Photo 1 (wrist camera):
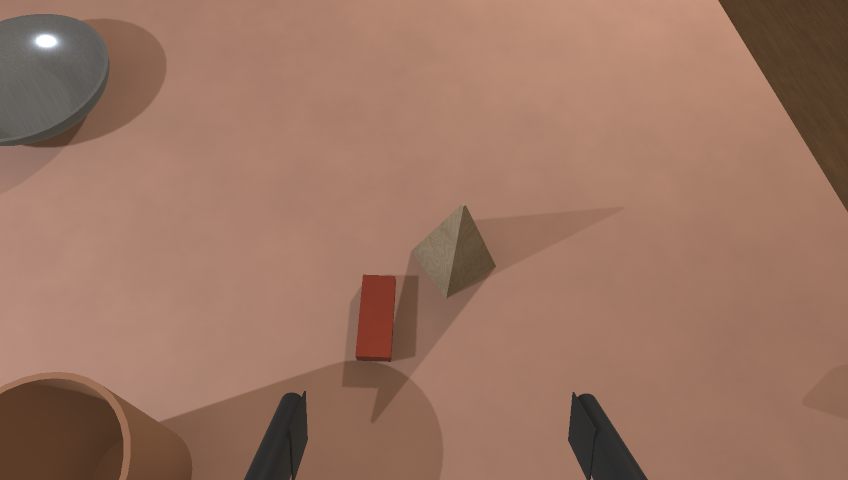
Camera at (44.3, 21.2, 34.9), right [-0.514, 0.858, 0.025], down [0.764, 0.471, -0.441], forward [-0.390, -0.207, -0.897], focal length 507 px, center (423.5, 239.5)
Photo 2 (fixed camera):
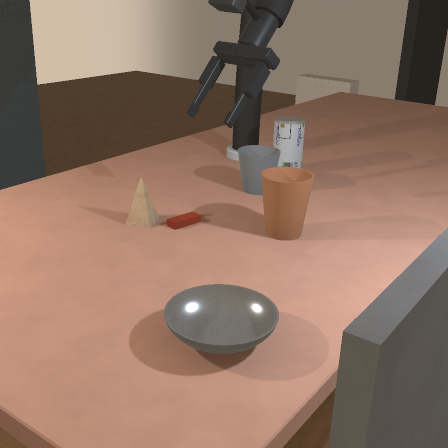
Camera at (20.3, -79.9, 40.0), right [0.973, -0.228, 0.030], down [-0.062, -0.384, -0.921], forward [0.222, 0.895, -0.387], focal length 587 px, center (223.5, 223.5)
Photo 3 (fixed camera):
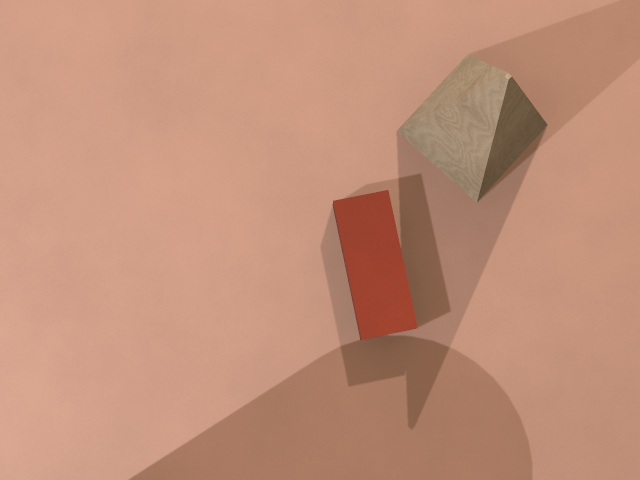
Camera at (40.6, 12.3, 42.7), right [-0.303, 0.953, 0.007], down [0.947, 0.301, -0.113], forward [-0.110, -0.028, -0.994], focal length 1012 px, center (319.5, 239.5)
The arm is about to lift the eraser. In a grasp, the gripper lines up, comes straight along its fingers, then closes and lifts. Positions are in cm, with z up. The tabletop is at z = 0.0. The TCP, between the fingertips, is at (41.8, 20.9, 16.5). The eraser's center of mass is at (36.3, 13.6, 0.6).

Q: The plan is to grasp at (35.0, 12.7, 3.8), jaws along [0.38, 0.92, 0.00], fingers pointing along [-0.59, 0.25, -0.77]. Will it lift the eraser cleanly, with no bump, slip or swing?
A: No.
